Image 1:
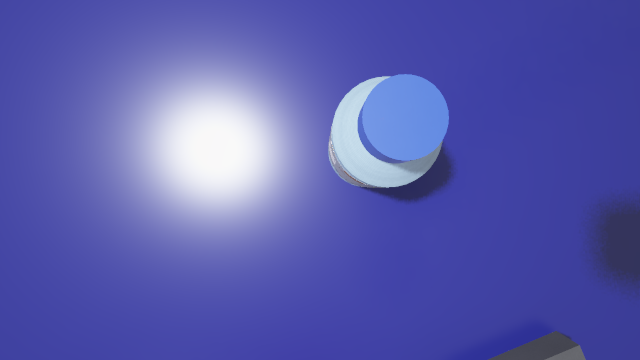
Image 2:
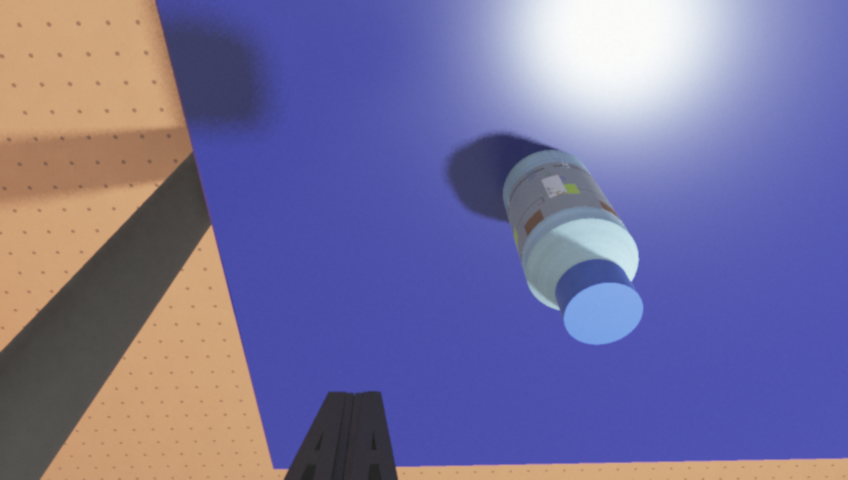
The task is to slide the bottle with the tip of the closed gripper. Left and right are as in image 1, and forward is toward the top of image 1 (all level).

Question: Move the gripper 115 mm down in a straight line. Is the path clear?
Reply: Yes.
